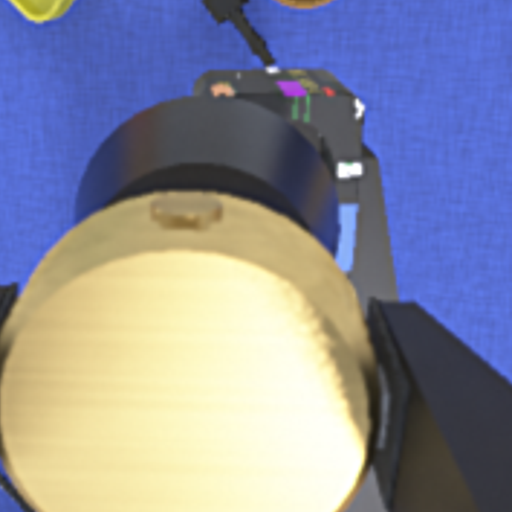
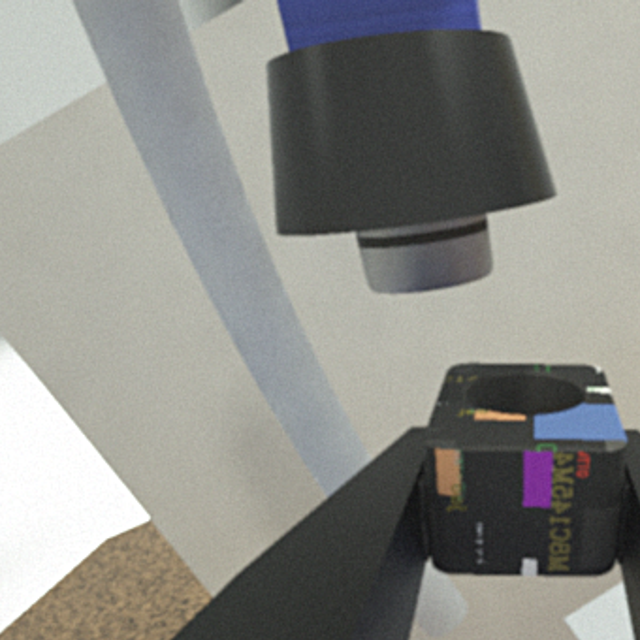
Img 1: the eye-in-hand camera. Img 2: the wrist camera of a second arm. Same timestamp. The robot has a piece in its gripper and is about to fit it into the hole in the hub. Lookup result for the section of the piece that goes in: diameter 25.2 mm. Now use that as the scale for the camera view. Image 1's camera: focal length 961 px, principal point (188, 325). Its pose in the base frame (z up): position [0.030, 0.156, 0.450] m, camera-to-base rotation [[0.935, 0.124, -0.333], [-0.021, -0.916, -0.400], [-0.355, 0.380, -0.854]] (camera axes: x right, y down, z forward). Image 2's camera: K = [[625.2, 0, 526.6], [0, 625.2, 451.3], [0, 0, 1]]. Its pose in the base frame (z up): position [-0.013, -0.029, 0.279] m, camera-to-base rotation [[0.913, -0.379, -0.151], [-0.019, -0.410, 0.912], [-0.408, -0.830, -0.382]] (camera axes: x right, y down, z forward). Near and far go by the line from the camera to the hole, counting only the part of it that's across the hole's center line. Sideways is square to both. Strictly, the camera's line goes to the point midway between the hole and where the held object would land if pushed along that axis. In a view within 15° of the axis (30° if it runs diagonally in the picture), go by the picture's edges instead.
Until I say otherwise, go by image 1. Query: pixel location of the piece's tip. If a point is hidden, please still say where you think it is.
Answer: (208, 209)
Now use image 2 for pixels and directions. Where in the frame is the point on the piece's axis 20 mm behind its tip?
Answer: (412, 169)
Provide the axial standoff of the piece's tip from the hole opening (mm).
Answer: 23.1
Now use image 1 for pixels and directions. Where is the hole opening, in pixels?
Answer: (280, 176)
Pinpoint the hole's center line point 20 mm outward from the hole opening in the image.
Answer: (295, 204)
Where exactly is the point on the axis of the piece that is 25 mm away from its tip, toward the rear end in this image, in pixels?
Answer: (203, 252)
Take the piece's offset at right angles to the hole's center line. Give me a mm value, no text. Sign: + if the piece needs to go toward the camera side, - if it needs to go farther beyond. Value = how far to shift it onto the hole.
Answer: -7.7
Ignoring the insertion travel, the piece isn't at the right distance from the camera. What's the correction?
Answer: Move it farther from the camera.
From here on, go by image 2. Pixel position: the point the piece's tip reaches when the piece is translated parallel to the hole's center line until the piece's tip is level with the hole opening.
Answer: (437, 389)
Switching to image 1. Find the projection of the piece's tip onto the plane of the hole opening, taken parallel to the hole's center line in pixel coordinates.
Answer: (199, 176)
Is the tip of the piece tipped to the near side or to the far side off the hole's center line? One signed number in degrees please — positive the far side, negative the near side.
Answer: +3
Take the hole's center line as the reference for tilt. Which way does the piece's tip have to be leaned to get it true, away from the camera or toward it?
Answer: Toward
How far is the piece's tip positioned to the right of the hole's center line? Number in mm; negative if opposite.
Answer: -17.2
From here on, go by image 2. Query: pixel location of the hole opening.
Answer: (525, 390)
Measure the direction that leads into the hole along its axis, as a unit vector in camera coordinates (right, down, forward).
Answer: [-0.01, 0.90, 0.44]
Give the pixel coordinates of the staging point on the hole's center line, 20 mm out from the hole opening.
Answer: (526, 297)
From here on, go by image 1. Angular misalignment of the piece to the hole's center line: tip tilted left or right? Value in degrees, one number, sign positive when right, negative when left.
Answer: +7
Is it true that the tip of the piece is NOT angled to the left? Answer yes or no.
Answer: yes
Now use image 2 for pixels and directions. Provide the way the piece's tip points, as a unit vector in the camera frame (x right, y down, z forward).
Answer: [0.12, 0.89, 0.44]
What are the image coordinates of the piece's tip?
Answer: (431, 279)
